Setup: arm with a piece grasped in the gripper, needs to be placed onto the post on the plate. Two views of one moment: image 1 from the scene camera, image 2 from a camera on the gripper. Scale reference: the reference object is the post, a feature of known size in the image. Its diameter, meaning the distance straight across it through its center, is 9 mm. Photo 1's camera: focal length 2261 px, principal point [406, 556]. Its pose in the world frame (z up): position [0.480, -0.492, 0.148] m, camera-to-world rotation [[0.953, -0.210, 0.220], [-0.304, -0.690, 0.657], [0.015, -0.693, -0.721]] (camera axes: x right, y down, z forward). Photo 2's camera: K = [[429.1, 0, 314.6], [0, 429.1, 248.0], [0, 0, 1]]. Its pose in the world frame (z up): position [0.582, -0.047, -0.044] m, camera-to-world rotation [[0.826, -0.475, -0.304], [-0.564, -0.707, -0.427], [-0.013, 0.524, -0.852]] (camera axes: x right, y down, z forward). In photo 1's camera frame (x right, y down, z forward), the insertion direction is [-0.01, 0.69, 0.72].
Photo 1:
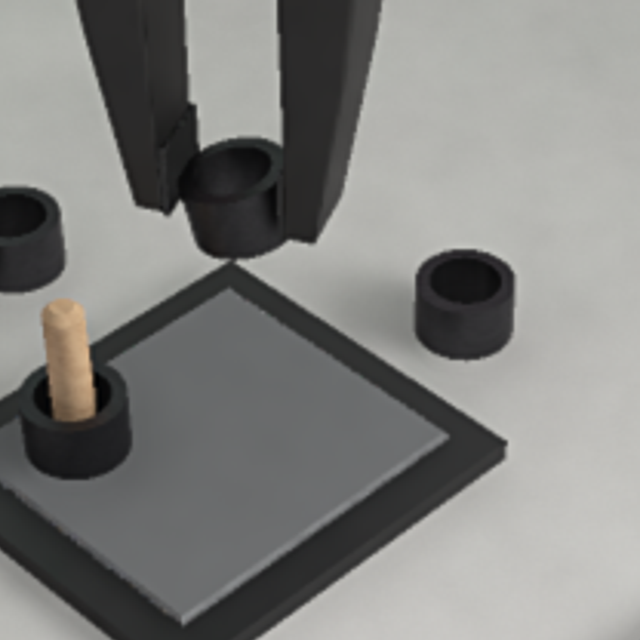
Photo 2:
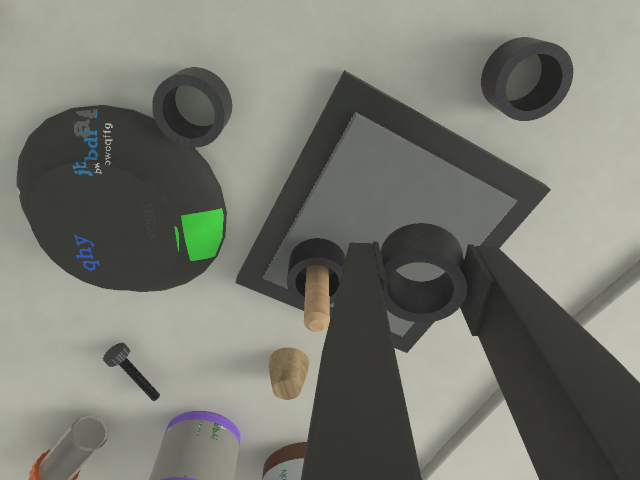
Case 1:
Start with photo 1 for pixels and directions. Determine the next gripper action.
Swing the piece's rear end 11° right and 3° to the near side, pivoting on its leading end. Shift the piece 40.1 mm left and 15.8 mm to the near side. Then push it straight on.
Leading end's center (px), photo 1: [248, 226]
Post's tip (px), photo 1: [61, 306]
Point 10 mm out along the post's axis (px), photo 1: [57, 268]
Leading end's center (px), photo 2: [420, 257]
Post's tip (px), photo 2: [316, 325]
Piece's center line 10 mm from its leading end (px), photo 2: [420, 278]
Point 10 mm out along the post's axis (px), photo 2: [316, 347]
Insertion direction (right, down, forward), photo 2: [0.01, -0.52, 0.85]
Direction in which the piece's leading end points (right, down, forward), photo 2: [0.21, -0.54, 0.82]
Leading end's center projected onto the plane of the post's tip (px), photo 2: [417, 249]
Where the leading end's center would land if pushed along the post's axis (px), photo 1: [249, 245]
